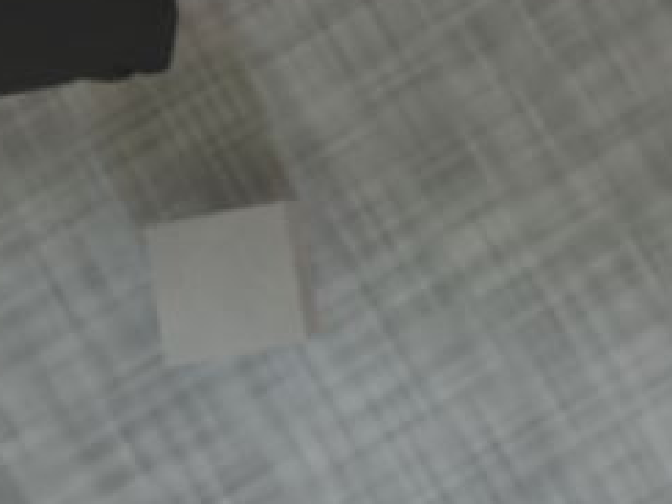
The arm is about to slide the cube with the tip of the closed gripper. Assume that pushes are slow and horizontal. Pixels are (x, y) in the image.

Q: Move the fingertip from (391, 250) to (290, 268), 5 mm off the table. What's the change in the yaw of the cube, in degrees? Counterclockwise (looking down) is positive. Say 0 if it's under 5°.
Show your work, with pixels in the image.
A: In the image, it goes mostly left.
The center of mass is at (236, 280). Projected to the push's height, it's at (243, 277).
The push's line passes through the center of mass.
Pushing left, through the center of mass, slides it with almost no turn.
Answer: 0
